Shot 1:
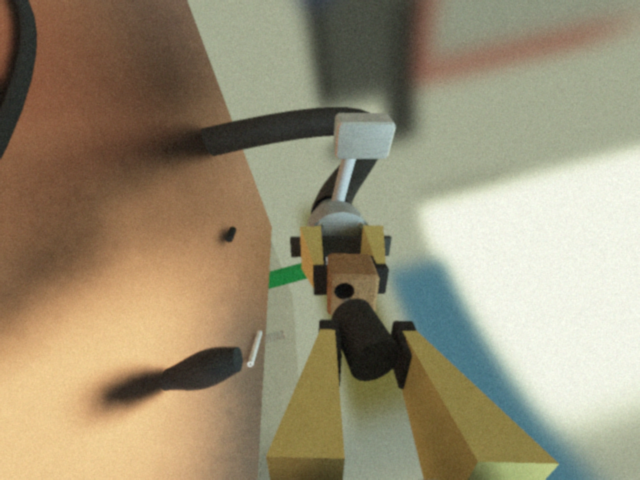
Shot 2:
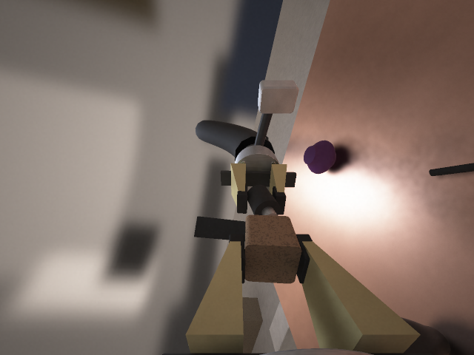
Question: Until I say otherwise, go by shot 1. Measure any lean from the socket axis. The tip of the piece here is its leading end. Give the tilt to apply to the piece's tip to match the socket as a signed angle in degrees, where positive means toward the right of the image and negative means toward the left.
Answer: +15°
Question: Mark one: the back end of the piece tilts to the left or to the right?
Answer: right
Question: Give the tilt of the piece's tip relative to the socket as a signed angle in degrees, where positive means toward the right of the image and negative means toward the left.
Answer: -15°
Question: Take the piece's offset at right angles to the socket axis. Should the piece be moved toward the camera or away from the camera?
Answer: toward the camera
